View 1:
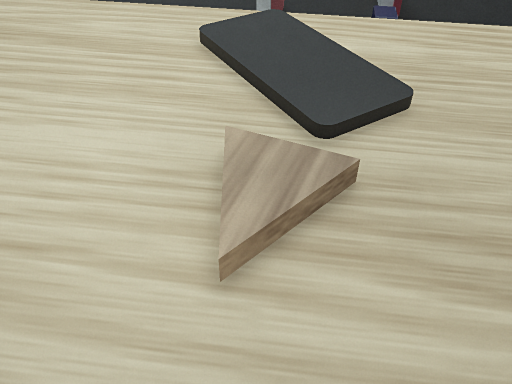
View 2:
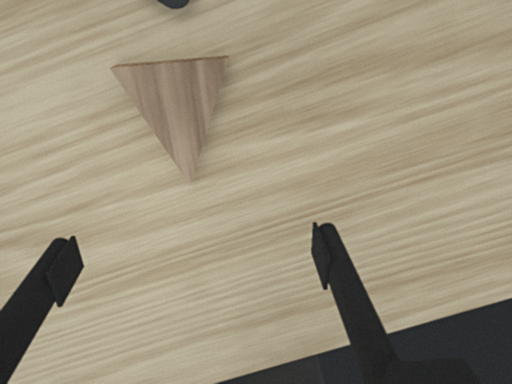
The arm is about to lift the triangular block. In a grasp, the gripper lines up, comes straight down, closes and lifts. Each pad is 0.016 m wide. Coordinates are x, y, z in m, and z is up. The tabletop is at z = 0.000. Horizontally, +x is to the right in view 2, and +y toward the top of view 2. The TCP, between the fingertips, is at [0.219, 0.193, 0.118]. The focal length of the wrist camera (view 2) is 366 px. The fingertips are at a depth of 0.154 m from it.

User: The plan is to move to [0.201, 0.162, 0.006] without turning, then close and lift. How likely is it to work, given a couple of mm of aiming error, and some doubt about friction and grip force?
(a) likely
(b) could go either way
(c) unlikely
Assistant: b
